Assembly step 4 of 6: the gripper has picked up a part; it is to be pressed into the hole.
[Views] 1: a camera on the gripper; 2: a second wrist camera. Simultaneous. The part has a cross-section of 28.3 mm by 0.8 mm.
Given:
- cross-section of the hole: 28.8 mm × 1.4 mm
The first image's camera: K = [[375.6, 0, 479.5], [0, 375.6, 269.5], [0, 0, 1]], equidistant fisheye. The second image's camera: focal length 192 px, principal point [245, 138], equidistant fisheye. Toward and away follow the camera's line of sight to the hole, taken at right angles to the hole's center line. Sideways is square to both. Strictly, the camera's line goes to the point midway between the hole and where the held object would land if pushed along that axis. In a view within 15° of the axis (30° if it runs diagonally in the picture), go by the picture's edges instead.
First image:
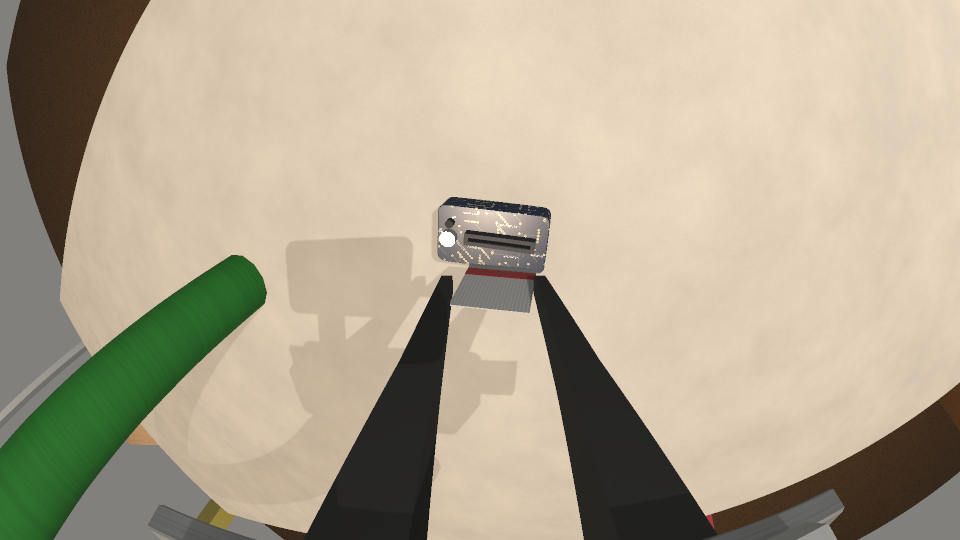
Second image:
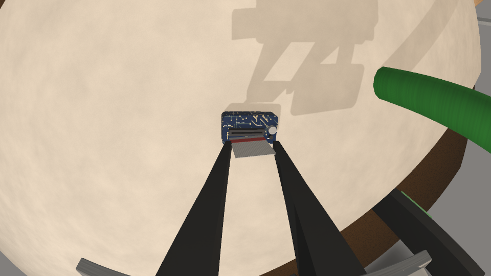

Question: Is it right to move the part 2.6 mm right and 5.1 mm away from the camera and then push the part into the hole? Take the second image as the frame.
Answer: Not yet. Twist the part 3° clockwise, as seen from its back end. Then make that move, and guide it straight in.
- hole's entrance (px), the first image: [498, 243]
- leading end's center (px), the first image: [503, 267]
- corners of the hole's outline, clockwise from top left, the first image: [468, 238], [529, 246], [529, 249], [468, 241]
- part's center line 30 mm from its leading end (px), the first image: [490, 303]
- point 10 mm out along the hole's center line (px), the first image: [495, 252]
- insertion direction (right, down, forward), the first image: [0.20, -0.43, 0.88]
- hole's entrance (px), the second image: [247, 132]
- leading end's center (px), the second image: [246, 137]
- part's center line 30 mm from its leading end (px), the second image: [255, 153]
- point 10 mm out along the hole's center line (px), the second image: [249, 136]
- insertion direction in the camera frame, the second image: [-0.20, -0.38, 0.90]
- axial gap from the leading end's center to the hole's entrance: 17.3 mm
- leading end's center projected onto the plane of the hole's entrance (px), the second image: [242, 129]
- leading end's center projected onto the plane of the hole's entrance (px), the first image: [508, 251]
